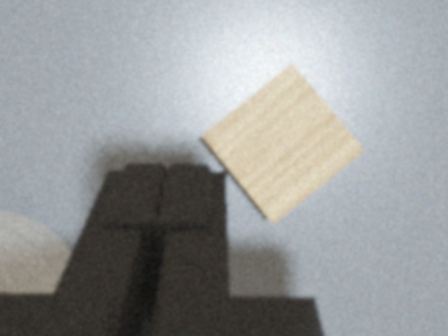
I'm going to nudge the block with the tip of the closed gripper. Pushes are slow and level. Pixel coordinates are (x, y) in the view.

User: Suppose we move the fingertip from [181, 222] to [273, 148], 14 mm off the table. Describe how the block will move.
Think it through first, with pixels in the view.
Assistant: In the view, it goes mostly right.
The center of mass is at [280, 141].
The push's line passes through the center of mass.
Pushing right, through the center of mass, slides it with almost no turn.
Answer: It slides along with almost no turn.
